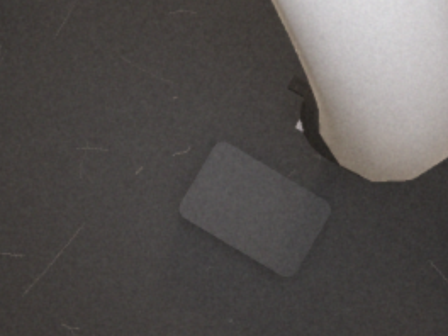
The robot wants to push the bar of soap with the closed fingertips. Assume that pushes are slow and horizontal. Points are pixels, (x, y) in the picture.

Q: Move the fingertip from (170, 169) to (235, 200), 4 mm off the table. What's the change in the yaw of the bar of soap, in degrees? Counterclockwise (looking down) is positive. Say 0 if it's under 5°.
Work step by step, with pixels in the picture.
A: In the picture, it goes mostly right.
The center of mass is at (254, 208).
The push's line passes through the center of mass.
Pushing right, through the center of mass, slides it with almost no turn.
Answer: 0
